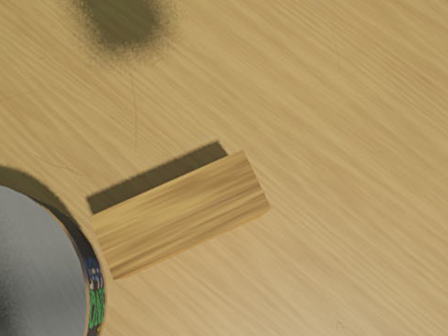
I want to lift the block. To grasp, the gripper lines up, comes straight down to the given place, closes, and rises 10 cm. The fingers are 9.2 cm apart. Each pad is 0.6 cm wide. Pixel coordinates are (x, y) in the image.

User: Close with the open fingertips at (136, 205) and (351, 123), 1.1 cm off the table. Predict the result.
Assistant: A finger hits the block on the way in.
